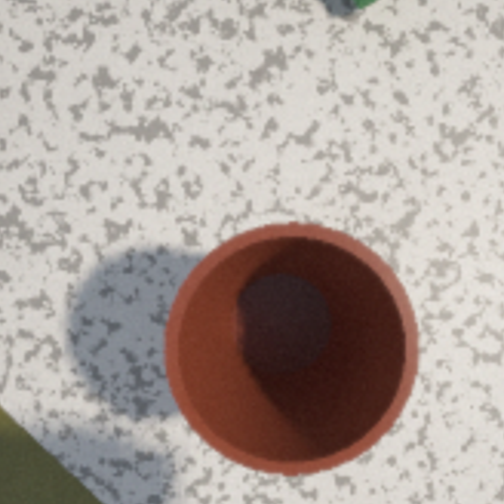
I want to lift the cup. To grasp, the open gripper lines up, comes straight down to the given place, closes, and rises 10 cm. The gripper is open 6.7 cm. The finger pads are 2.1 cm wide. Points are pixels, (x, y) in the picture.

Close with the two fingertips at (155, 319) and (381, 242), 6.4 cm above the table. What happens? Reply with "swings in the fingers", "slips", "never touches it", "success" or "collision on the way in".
success
